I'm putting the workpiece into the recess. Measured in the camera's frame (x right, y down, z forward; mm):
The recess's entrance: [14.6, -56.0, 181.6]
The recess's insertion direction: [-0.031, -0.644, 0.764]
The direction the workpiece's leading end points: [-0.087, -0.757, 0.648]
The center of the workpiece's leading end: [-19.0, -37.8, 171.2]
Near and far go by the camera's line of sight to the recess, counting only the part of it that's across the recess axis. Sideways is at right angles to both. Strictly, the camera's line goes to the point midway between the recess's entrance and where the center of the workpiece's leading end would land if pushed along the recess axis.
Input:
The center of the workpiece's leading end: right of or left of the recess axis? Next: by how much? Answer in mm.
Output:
34.5 mm left

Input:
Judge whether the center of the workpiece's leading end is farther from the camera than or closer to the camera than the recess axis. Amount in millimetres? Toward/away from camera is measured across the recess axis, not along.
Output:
5.9 mm farther

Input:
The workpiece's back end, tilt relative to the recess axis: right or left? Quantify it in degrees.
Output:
2.9° right

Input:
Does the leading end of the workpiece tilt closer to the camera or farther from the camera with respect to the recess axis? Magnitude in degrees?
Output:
9.4° closer
